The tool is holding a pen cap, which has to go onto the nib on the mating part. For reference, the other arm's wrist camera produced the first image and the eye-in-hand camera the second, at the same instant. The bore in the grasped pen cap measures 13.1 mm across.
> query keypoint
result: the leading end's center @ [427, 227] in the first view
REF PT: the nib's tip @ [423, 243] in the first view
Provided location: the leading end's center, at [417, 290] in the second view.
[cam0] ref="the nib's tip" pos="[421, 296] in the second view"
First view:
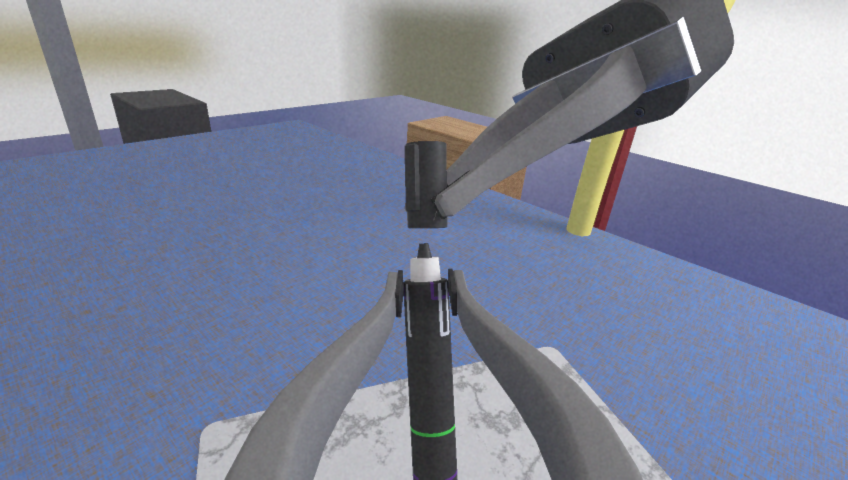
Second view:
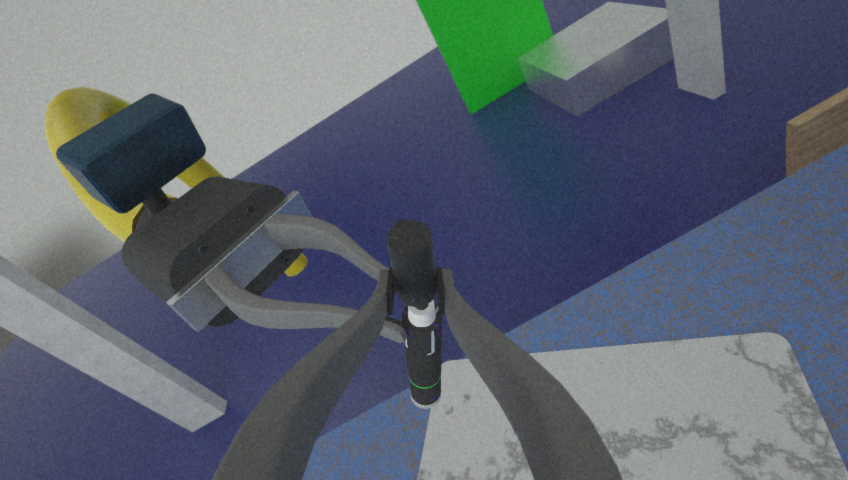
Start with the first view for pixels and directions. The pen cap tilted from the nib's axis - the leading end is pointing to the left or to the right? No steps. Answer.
Left
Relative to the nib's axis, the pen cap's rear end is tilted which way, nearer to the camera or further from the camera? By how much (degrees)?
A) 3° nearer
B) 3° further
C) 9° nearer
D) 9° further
A
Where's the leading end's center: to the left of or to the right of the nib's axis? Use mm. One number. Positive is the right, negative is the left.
2
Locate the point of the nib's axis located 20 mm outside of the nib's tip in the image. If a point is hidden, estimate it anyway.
[421, 190]
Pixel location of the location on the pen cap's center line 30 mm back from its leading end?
[426, 147]
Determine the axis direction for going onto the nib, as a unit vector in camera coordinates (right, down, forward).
[0.05, 1.00, 0.02]
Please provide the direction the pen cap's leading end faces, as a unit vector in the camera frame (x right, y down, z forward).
[0.02, 1.00, 0.07]
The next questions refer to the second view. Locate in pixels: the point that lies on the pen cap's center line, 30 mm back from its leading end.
[409, 238]
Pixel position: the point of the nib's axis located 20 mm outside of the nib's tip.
[419, 265]
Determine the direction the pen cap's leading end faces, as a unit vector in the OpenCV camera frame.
[0.08, 0.66, 0.75]
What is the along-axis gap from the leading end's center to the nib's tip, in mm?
6 mm
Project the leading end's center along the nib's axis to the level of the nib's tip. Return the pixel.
[417, 299]
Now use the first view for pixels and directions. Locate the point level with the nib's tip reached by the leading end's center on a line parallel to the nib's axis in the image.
[428, 243]
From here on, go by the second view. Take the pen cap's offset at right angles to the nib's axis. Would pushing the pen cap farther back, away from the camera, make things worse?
No
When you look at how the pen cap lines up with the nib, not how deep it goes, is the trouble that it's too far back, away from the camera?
No
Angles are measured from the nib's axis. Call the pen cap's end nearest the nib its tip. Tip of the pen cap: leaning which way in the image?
Right
